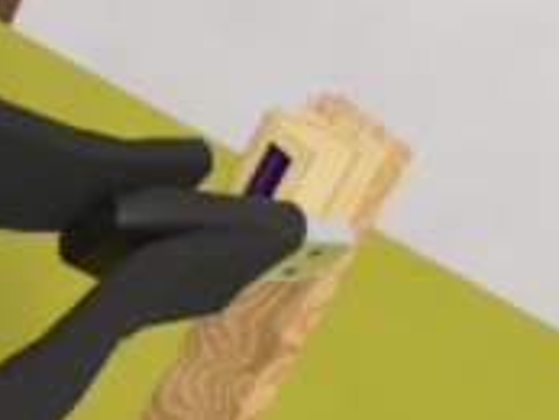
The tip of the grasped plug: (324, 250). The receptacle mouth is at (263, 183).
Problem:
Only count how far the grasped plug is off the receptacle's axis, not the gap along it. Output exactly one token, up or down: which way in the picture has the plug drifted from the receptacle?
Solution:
down
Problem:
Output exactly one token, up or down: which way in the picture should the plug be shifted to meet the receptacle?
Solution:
up
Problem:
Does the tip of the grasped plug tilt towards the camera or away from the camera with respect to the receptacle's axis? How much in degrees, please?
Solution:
towards, 7°
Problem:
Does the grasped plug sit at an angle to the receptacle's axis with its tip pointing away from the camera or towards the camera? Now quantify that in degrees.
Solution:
towards, 7°
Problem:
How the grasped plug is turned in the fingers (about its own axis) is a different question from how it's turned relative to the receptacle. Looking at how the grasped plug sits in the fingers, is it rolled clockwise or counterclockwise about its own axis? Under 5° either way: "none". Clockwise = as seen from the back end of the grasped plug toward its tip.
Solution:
clockwise
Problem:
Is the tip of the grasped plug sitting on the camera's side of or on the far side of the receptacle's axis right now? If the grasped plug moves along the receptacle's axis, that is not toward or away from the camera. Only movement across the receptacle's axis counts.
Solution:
camera's side
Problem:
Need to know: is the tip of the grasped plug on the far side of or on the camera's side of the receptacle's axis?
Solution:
camera's side
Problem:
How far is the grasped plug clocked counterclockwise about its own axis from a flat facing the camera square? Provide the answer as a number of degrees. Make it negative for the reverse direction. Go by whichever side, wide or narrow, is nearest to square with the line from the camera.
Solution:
32
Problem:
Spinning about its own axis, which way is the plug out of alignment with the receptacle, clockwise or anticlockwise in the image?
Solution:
It's out clockwise.
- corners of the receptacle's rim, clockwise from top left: (271, 140), (293, 159), (256, 227), (234, 207)
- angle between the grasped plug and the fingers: 13°
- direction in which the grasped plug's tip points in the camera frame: [0.72, 0.12, 0.69]
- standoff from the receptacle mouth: 4 mm
